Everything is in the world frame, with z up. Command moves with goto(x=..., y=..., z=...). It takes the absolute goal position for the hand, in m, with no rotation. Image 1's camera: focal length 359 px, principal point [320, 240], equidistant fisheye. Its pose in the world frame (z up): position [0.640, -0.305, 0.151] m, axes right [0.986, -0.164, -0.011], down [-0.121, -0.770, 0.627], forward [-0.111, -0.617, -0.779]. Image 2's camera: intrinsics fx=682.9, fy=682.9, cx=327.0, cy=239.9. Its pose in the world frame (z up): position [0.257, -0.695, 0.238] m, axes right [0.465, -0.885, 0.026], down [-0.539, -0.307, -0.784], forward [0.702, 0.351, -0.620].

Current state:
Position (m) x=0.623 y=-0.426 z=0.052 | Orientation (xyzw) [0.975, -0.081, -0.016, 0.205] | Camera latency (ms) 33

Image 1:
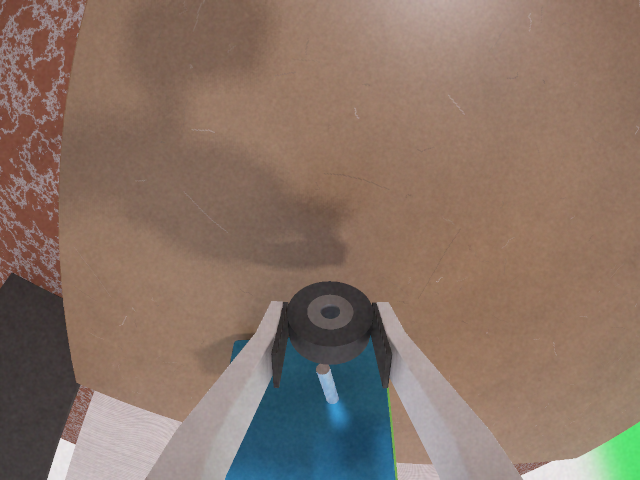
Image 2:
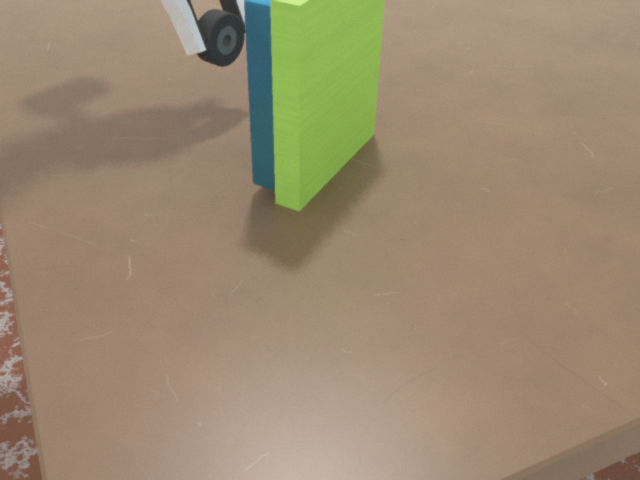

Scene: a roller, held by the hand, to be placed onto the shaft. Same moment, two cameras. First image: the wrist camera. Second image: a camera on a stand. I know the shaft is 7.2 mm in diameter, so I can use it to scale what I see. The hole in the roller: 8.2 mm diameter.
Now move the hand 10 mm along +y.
goto(x=0.623, y=-0.416, z=0.052)
